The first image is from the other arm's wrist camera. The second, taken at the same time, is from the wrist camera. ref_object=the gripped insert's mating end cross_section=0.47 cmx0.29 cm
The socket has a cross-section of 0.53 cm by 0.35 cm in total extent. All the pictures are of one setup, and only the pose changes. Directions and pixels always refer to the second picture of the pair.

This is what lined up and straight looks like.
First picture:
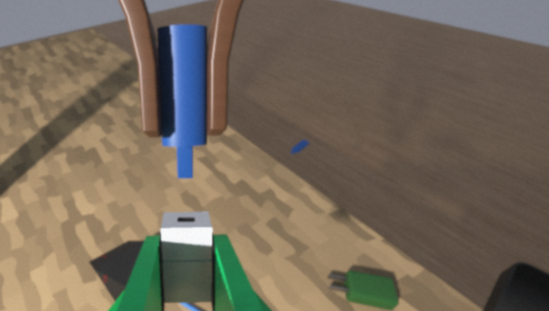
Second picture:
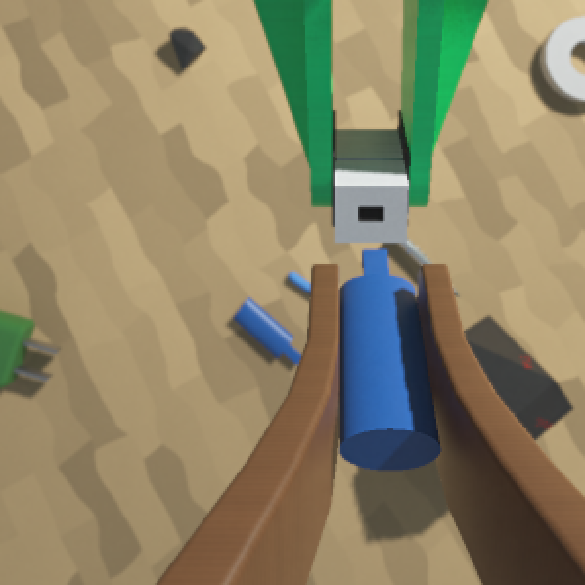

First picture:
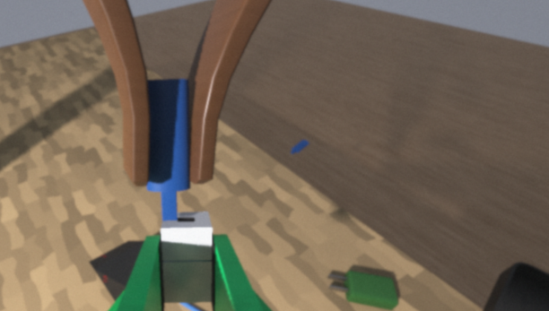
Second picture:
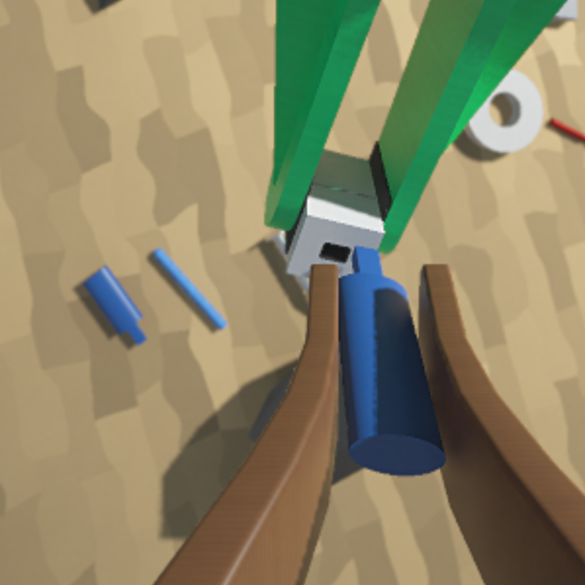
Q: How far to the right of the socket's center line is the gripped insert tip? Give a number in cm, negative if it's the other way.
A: 0.55
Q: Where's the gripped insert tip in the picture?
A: (364, 253)
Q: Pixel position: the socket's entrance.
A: (335, 253)
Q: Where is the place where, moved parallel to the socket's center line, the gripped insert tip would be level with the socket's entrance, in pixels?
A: (364, 249)

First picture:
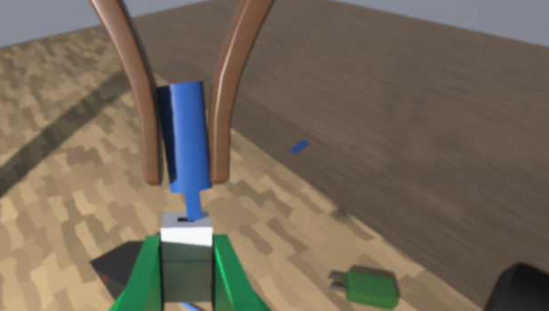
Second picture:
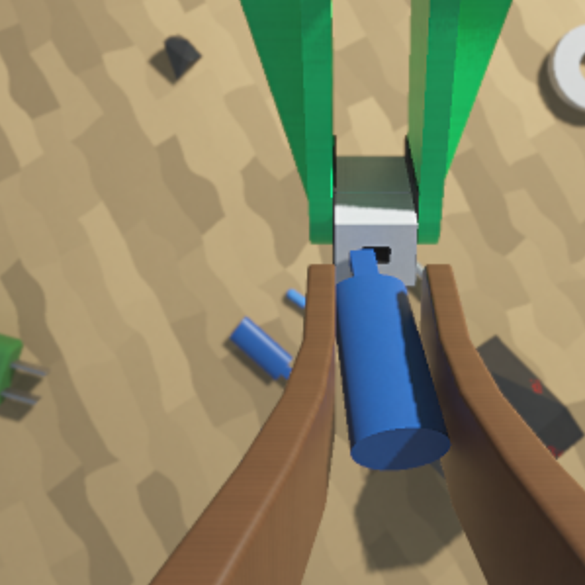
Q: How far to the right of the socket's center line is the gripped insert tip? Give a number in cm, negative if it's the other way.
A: -0.28
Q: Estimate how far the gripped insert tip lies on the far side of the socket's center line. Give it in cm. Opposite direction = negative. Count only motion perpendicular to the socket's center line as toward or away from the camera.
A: -0.03
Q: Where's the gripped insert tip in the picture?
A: (361, 256)
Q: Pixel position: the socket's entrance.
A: (375, 255)
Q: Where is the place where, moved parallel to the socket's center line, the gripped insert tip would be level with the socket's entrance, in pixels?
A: (361, 254)

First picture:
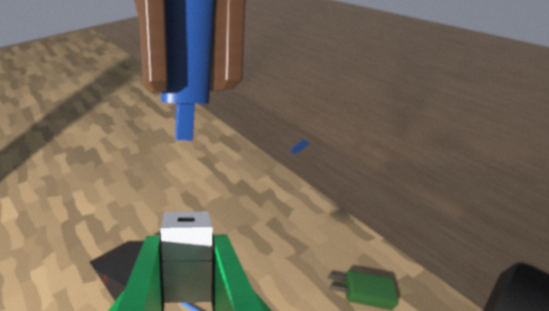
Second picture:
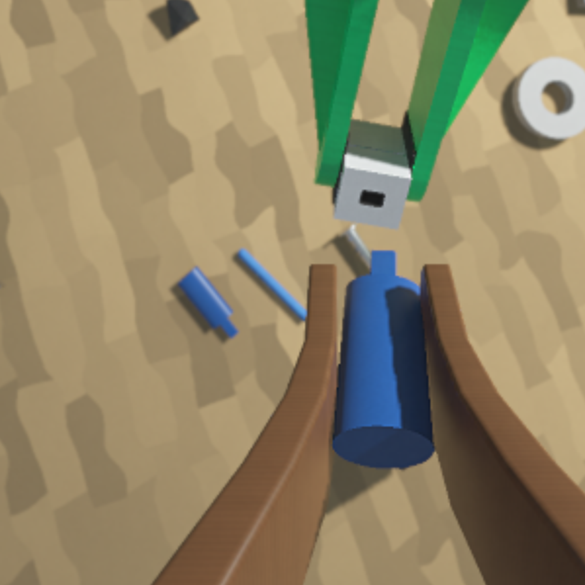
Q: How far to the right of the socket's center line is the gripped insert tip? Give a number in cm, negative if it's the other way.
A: 0.12
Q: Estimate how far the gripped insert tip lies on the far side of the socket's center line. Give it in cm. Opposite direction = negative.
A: -0.32
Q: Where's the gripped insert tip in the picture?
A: (383, 256)
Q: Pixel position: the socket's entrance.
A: (372, 198)
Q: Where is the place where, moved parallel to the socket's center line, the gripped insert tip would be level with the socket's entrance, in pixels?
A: (376, 185)
